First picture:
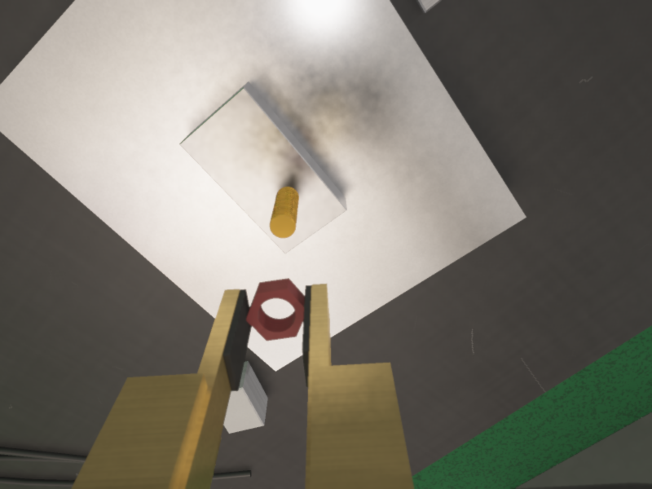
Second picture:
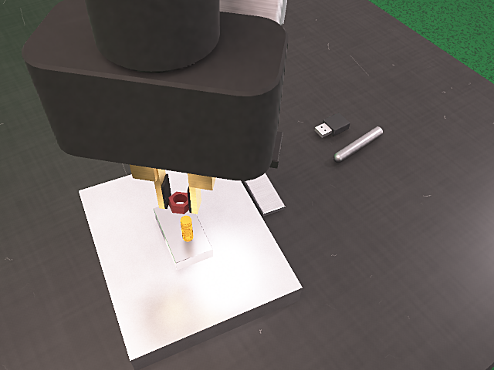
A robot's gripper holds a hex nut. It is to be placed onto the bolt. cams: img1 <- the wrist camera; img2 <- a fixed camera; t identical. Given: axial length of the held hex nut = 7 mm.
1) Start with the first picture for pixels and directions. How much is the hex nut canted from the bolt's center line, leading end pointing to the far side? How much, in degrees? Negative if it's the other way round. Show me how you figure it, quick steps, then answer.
If it were straight, the hex nut would be seen about 37° from end-on
It's seen about 27° from end-on
Its back end leans 37 - 27 = 10° to the near side, so its leading end points to the far side
So: +10

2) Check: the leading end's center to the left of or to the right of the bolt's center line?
right

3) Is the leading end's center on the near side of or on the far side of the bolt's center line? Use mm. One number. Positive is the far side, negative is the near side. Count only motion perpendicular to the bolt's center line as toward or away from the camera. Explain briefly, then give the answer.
The first picture: leading end at [278, 302], bolt at [282, 227]
The second picture: leading end at [180, 206], bolt at [185, 219]
Let g be the gap along the axis, d the offset away from the first picture's camera, and s the offset to the right in the first picture
s ≈ 2.0 mm
In the first picture it looks 18.8 mm out along the axis: 0.46 g + 0.89 d - 0.01 s = 18.8
In the second picture it looks 8.8 mm out along the axis: 0.57 g - 0.68 d - 0.46 s = 8.8
Solving: g = 26.2 mm, d = 7.6 mm
So: +7.6
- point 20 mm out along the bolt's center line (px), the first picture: [276, 262]
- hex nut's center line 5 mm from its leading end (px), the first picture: [277, 312]
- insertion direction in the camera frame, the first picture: [-0.01, -0.48, 0.87]
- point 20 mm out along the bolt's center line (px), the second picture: [183, 202]
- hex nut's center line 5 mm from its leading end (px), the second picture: [180, 201]
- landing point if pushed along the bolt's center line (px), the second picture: [183, 229]
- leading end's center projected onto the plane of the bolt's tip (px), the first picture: [285, 250]
